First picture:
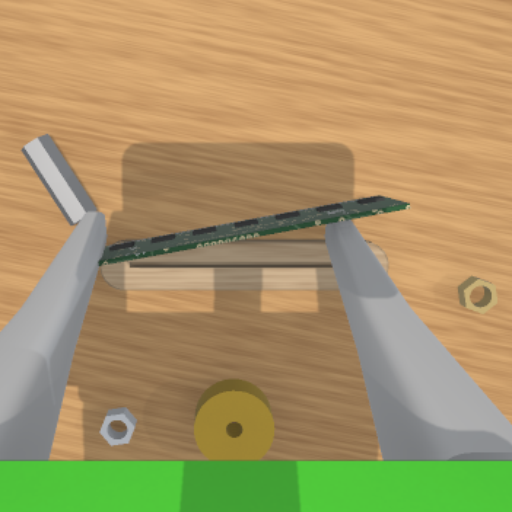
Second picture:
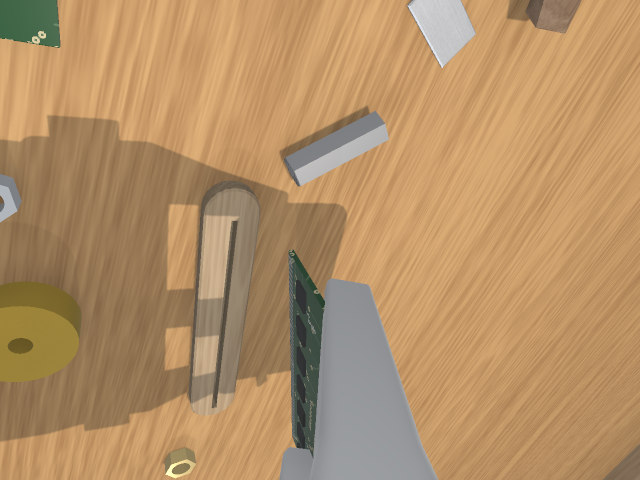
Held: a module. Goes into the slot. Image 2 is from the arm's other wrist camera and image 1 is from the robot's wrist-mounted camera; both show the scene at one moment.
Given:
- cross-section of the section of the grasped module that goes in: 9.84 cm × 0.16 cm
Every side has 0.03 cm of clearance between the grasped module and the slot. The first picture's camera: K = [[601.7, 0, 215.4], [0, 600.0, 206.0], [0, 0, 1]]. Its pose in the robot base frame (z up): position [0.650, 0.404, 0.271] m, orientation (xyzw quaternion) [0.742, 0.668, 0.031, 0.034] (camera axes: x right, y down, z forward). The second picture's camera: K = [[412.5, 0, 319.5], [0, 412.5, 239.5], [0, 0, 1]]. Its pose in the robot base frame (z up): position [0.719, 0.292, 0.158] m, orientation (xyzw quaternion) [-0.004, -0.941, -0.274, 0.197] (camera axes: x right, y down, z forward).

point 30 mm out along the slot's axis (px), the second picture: [239, 385]
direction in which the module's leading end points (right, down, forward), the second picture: [-0.37, -0.52, 0.77]
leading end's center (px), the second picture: [292, 358]
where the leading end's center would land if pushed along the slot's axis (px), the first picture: [239, 214]

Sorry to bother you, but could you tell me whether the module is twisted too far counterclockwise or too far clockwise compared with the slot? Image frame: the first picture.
Counterclockwise
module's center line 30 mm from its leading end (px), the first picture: [246, 234]

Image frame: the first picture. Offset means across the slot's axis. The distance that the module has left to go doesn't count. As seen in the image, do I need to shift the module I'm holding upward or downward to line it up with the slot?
downward

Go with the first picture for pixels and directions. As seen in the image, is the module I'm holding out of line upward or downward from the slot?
upward
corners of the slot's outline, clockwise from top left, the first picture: [134, 262], [370, 262], [370, 267], [134, 267]
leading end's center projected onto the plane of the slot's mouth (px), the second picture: [272, 312]

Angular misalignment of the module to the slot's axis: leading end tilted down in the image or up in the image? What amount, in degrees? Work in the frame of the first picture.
0°

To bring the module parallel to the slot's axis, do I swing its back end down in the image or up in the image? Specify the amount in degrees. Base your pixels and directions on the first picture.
0°
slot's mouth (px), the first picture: [252, 265]
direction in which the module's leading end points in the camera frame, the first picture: [0.00, -0.09, 1.00]
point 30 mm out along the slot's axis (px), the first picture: [258, 281]
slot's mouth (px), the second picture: [223, 327]
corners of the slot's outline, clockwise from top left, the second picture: [231, 226], [237, 226], [216, 404], [212, 405]
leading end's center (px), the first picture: [242, 222]

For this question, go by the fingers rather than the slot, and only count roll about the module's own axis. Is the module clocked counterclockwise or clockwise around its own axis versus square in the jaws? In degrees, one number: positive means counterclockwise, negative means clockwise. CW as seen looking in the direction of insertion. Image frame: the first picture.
11

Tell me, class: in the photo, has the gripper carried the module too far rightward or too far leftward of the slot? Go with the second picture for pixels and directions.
It has carried it too far rightward.

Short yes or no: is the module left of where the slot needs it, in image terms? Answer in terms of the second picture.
No
